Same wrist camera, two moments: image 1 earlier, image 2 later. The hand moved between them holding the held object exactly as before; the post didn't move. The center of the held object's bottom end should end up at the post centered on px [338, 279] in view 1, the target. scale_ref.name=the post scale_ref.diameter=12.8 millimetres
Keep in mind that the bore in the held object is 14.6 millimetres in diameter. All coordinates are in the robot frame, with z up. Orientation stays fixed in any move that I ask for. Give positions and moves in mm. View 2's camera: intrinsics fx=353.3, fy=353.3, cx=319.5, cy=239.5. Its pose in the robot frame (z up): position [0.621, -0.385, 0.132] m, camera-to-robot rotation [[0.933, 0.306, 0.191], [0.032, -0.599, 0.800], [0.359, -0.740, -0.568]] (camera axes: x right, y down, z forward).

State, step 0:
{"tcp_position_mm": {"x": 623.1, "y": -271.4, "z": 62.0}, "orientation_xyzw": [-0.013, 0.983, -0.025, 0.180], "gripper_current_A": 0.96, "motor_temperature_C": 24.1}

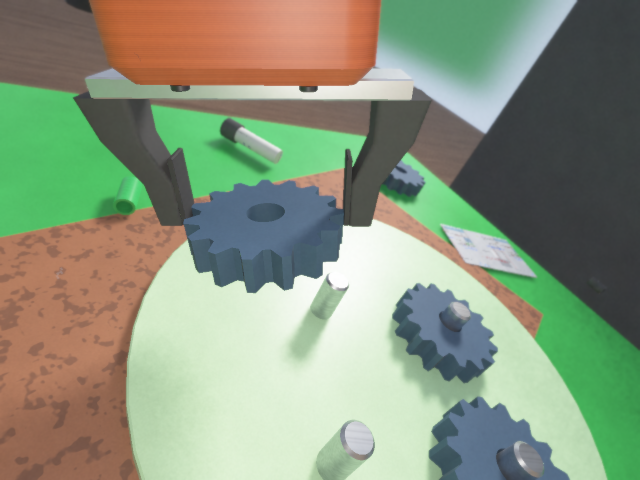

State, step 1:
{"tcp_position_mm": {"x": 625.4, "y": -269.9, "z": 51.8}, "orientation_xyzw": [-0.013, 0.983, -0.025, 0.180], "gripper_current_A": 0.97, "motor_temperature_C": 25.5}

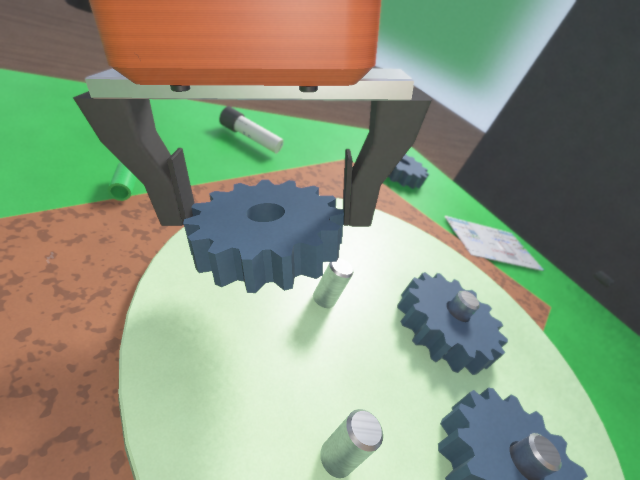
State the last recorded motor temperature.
25.5 C
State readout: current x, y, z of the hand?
{"x": 625.4, "y": -269.9, "z": 51.8}
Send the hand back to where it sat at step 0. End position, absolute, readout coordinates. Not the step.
{"x": 623.1, "y": -271.4, "z": 62.0}
